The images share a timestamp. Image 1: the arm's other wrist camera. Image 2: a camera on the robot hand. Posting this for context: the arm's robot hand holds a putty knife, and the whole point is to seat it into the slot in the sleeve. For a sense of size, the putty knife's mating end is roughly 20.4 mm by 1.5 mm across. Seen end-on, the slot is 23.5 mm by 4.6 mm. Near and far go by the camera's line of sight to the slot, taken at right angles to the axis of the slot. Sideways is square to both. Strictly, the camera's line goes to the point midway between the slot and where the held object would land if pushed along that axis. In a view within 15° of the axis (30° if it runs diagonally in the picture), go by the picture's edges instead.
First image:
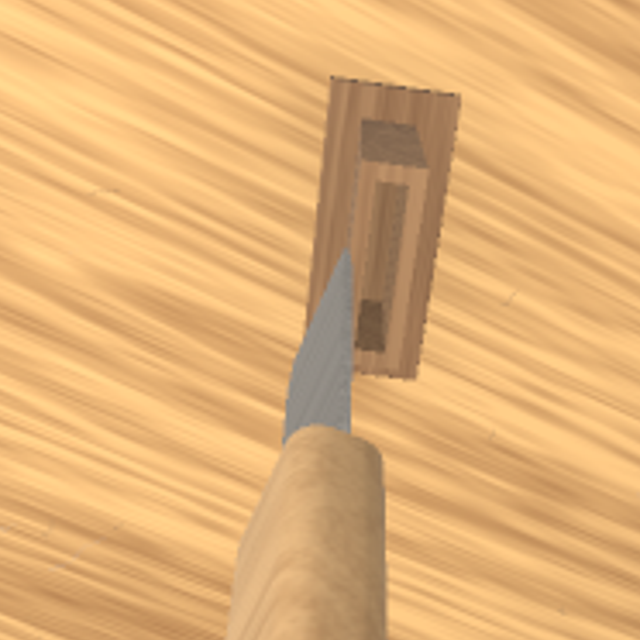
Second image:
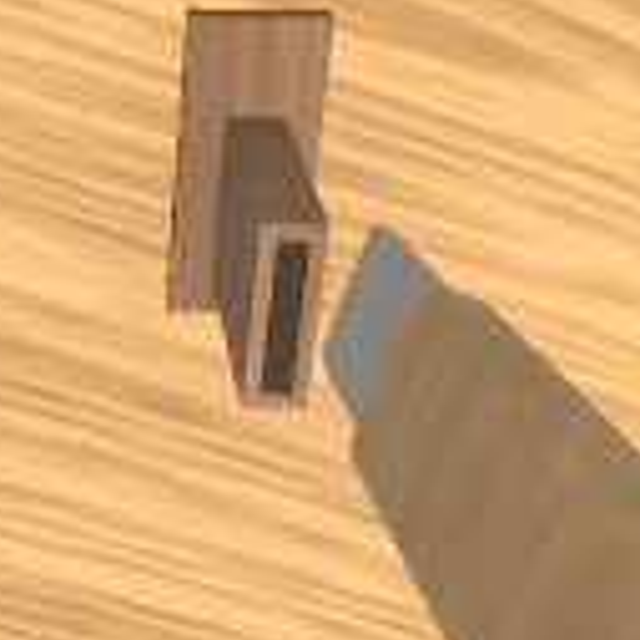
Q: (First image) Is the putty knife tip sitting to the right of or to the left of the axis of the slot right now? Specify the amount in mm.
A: 8.6 mm left

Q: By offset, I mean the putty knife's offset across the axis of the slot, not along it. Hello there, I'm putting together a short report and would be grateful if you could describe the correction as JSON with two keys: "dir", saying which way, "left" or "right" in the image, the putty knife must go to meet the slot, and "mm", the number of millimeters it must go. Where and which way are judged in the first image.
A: {"dir": "right", "mm": 8.6}

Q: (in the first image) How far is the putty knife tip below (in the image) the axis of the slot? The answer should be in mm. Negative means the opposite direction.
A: 4.7

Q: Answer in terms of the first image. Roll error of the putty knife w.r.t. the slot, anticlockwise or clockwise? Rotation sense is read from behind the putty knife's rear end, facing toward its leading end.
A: Clockwise

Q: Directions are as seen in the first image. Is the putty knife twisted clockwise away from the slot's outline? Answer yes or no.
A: Yes

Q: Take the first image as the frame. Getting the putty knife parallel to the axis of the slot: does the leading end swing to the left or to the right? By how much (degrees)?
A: 0 degrees

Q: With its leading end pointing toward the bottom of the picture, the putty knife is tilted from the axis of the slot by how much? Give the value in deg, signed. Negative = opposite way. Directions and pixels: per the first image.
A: -12

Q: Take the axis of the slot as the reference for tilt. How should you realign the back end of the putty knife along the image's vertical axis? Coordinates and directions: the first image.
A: Tilt it up
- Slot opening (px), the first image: [380, 270]
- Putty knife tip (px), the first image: [320, 307]
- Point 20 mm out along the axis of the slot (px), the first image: [382, 309]
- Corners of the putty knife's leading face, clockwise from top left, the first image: [343, 248], [348, 250], [298, 361], [294, 359]
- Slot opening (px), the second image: [284, 320]
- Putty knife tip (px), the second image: [349, 288]
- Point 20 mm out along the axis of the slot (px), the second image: [306, 387]
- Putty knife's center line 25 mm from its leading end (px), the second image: [383, 335]
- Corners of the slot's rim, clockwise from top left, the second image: [277, 240], [311, 241], [291, 395], [259, 394]
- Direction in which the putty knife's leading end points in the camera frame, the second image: [0.05, -0.37, 0.93]
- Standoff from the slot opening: 1.9 mm
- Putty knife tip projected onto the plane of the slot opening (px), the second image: [346, 282]
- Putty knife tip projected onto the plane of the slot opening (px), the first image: [321, 303]

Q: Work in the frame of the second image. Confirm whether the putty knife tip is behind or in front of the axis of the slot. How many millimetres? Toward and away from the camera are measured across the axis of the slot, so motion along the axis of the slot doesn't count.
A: 2.0 mm in front
